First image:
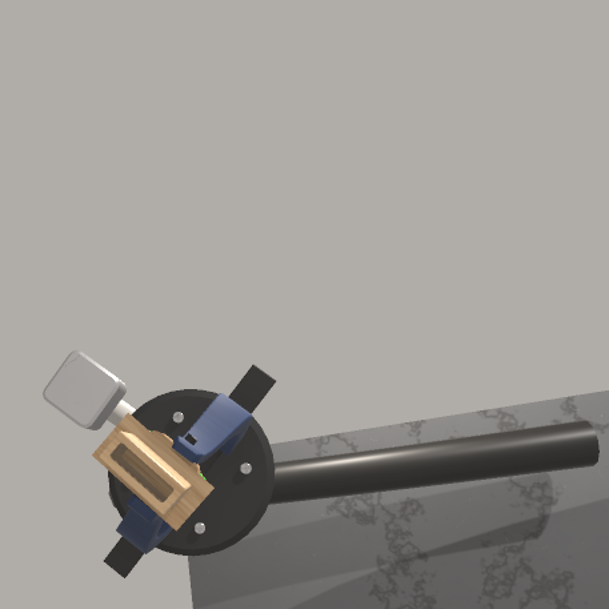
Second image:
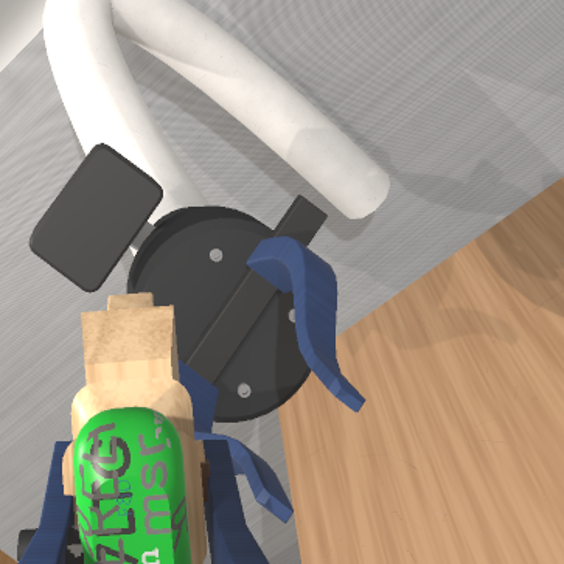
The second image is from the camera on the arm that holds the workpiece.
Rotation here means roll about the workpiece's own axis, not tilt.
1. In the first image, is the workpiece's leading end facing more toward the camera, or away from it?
toward

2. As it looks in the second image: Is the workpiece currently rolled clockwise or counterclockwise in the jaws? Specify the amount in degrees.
counterclockwise, 4°

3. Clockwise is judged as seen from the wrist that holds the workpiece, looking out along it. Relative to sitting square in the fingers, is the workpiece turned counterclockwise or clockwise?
counterclockwise

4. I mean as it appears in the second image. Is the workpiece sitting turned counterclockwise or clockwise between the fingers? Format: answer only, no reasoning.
counterclockwise
